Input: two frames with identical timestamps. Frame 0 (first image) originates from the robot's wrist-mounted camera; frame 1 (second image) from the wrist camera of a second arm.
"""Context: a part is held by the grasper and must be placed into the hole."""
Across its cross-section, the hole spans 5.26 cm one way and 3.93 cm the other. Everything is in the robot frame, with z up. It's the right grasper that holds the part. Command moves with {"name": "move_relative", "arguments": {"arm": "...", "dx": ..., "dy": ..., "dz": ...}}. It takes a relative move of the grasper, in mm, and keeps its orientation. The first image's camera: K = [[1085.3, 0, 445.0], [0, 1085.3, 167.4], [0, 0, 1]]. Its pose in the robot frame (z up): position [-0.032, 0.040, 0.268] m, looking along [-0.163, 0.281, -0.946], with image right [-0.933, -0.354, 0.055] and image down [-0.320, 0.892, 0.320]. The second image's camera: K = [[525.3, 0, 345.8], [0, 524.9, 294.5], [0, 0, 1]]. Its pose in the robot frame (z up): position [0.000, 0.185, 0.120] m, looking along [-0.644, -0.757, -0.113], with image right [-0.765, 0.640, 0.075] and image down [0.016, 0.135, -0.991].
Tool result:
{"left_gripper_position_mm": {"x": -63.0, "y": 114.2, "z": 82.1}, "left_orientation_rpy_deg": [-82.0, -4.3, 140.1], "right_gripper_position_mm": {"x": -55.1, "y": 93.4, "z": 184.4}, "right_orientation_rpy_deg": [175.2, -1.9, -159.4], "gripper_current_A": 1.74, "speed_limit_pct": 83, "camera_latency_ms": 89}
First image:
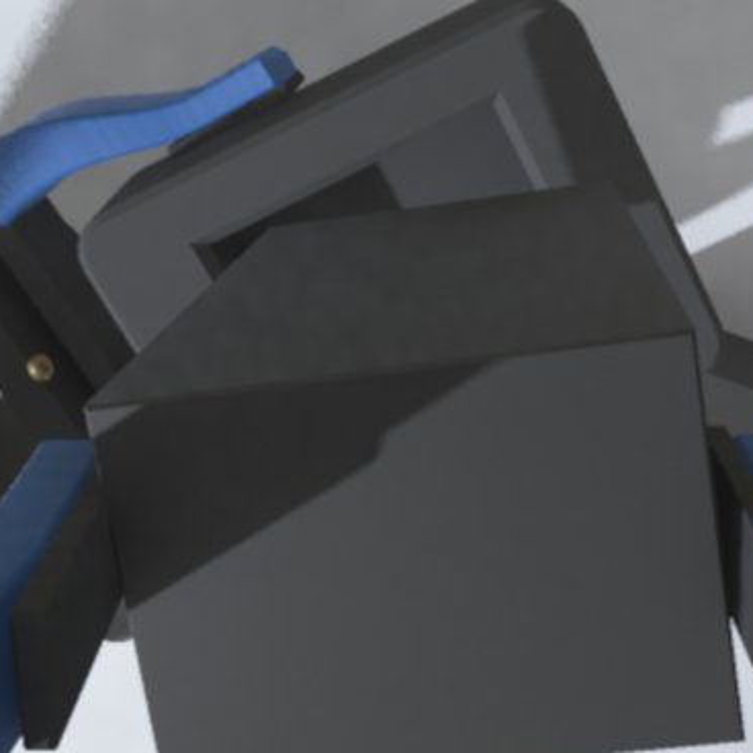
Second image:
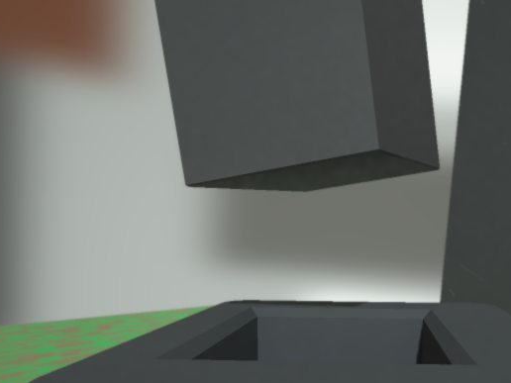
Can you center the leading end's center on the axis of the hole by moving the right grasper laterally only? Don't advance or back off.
{"name": "move_relative", "arguments": {"arm": "right", "dx": 5.6, "dy": 6.9, "dz": 0.1}}
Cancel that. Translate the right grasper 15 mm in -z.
{"name": "move_relative", "arguments": {"arm": "right", "dx": 0.0, "dy": 0.0, "dz": -15.0}}
